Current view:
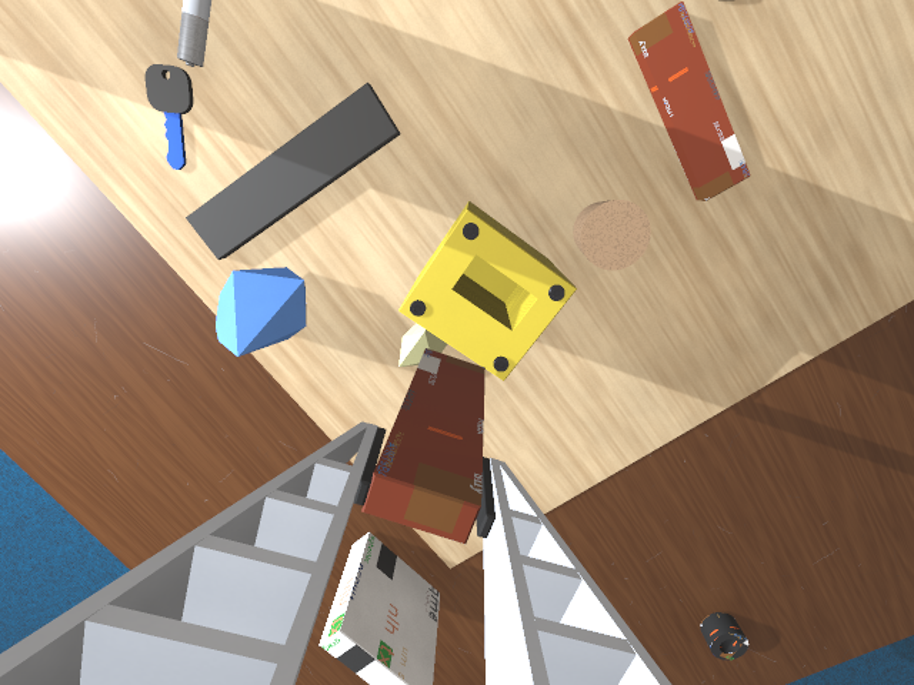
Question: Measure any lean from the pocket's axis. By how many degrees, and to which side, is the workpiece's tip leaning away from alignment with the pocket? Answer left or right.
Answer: 2 degrees, right
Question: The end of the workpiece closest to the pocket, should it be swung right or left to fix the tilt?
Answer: It should be swung left.
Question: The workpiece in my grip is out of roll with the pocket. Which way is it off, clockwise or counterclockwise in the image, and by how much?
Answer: Counterclockwise, by 17°.
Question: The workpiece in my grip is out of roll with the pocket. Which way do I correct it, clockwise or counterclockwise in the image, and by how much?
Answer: Clockwise, by 17°.
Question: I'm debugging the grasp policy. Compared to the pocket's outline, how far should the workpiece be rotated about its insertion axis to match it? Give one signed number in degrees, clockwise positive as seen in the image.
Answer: 17°
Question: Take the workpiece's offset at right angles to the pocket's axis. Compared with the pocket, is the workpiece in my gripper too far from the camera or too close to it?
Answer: It's too far from the camera.
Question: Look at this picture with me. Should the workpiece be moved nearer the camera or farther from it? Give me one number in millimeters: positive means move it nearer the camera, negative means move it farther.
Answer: +23.9 mm
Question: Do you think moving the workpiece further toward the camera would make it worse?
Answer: No
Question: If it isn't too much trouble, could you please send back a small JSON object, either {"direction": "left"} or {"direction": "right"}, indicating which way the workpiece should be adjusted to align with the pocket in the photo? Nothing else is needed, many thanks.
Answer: {"direction": "right"}
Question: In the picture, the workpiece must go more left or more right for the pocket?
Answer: More right
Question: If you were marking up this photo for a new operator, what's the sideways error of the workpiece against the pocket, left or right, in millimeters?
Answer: Left, 15.7 mm
